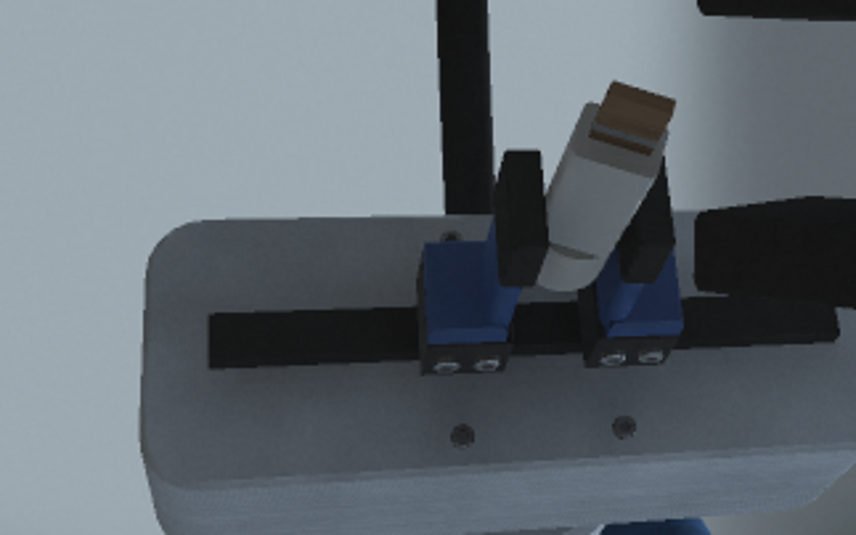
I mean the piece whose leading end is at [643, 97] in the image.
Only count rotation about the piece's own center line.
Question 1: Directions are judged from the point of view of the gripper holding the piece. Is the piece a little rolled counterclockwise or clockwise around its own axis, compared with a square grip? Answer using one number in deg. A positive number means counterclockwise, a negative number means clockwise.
19
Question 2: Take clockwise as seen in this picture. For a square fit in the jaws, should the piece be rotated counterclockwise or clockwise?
Counterclockwise
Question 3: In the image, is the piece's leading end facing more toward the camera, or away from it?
Toward
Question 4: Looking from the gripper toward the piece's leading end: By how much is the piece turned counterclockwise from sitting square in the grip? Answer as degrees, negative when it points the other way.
19
